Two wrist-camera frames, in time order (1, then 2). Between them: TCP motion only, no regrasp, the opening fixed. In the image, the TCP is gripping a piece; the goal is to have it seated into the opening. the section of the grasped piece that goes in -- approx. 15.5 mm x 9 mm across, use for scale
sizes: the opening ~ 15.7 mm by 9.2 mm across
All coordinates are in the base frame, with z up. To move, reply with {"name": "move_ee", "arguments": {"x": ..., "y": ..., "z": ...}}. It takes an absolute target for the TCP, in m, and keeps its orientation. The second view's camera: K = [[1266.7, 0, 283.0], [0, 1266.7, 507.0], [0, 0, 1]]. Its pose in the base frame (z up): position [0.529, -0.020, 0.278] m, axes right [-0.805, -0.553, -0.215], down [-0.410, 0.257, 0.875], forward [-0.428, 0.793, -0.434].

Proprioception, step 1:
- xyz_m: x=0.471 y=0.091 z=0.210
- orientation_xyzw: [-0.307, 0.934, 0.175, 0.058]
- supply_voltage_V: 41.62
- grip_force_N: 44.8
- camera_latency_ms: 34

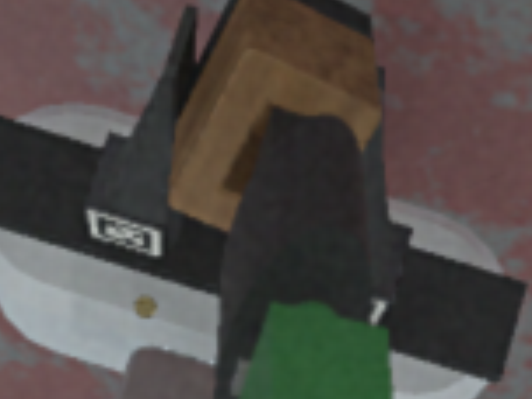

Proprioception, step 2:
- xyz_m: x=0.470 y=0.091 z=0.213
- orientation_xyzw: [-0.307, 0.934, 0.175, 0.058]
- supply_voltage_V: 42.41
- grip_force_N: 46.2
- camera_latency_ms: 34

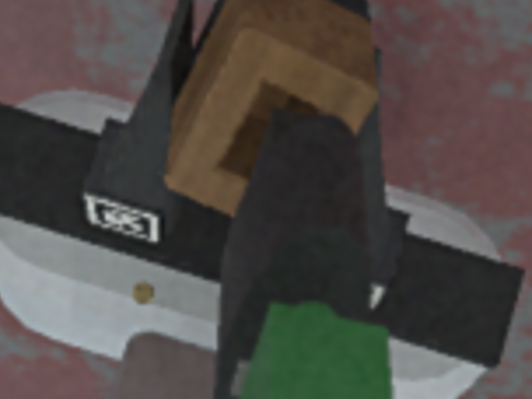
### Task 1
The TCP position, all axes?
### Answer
x=0.470 y=0.091 z=0.213
